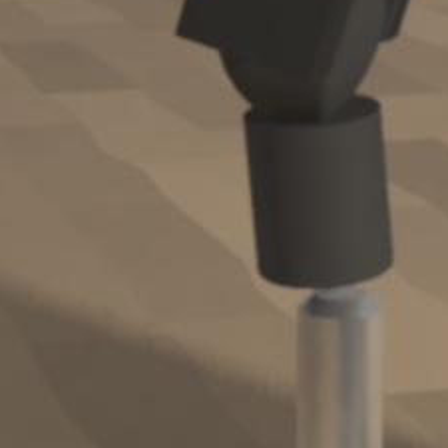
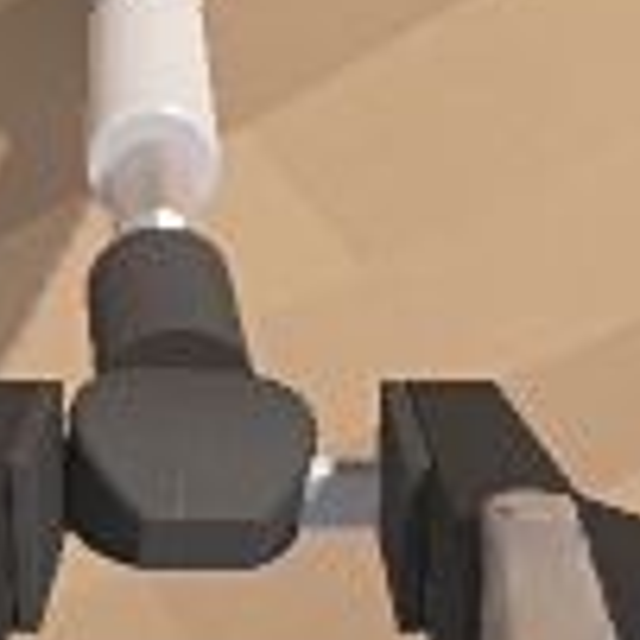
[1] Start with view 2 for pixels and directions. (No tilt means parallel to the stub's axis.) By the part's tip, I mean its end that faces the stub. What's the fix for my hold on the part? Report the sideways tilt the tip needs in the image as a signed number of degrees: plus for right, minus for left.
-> 4°

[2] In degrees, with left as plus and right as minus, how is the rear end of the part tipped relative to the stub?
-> -4°

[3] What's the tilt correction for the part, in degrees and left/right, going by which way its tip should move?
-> 4° right

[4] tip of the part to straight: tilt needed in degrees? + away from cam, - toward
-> +4°

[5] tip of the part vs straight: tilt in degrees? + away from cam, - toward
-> -4°

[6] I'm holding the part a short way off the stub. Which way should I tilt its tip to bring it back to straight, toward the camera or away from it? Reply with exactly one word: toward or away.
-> away

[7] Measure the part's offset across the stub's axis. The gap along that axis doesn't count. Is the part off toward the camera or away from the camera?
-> away from the camera

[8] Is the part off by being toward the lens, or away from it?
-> Away from the lens, 1.9 mm.

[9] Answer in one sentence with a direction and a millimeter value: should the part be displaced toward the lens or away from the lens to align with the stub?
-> It should be displaced 1.9 mm toward the lens.
